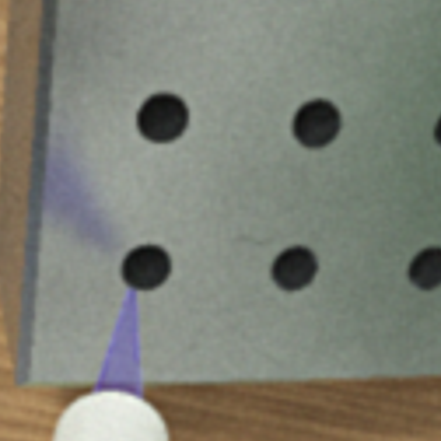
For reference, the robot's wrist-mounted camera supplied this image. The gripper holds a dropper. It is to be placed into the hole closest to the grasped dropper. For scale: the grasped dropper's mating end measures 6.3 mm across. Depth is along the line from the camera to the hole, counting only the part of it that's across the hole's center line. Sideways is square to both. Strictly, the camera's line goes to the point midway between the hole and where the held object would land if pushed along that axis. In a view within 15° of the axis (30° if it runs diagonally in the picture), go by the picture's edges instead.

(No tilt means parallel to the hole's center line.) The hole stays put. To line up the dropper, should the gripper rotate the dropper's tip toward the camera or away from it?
Rotate the tip 9° toward the camera.
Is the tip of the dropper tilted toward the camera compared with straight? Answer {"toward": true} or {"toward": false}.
{"toward": false}
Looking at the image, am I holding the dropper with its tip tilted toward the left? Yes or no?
No
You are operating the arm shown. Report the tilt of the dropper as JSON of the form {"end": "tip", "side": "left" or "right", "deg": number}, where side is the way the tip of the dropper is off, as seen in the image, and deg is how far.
{"end": "tip", "side": "right", "deg": 11}
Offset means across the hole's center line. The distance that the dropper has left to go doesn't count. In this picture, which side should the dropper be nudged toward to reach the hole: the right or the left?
It should be nudged toward the right.
